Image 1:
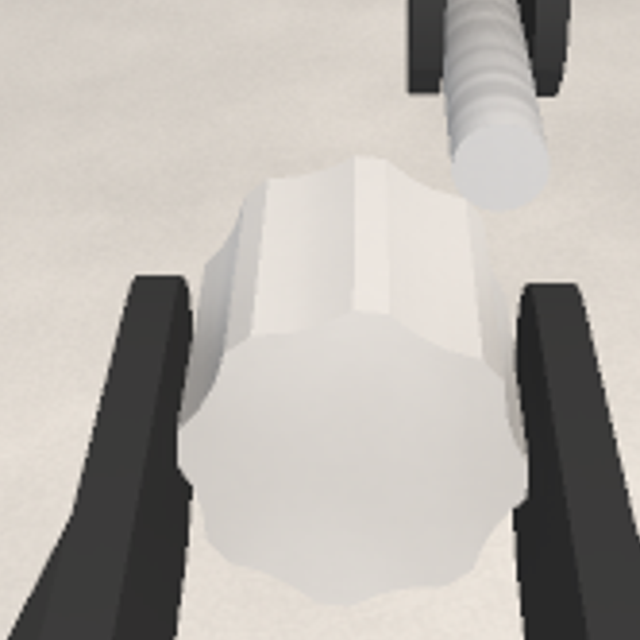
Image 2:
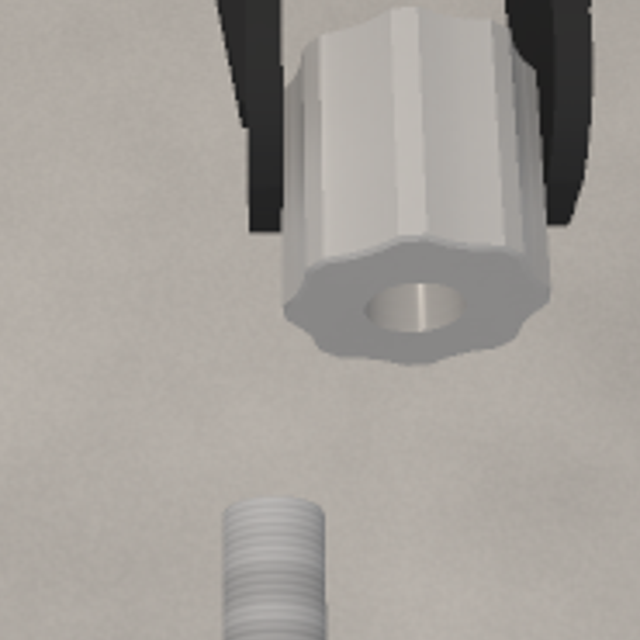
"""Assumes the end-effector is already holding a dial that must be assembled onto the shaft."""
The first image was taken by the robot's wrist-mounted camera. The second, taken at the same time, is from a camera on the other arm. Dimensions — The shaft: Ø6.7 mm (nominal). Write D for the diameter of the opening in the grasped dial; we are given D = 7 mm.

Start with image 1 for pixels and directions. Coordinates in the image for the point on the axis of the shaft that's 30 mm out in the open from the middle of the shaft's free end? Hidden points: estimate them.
[538, 424]
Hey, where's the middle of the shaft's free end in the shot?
[500, 167]
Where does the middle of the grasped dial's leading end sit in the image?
[353, 290]
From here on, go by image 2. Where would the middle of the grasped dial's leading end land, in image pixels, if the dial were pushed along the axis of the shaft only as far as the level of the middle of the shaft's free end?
[424, 517]
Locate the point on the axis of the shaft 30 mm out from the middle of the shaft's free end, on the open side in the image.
[271, 132]
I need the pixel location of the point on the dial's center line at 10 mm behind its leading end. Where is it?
[410, 183]
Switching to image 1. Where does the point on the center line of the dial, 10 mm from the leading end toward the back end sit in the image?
[352, 381]
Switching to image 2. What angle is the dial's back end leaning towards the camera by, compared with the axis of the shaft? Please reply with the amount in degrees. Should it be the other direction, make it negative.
+1
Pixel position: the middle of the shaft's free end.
[273, 515]
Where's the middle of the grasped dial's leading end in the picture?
[415, 308]
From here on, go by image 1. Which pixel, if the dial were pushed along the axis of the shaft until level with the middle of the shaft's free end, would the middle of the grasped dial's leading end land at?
[355, 172]
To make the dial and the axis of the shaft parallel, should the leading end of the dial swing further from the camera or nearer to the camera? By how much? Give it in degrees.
1° nearer
